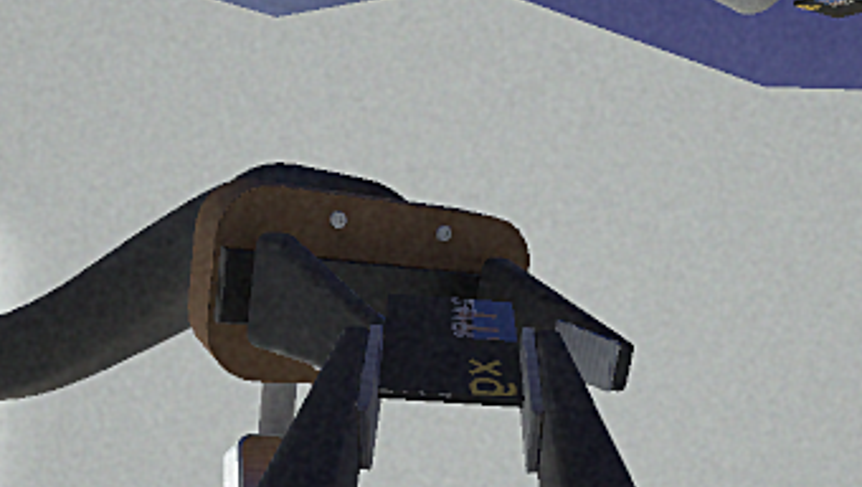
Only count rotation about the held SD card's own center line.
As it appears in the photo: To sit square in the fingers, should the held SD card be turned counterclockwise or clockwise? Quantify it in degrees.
Counterclockwise, 4°
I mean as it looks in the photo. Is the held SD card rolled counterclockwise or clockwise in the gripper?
Clockwise
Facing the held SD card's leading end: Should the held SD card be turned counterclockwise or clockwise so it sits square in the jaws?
Clockwise
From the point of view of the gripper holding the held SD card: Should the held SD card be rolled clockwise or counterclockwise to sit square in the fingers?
Counterclockwise
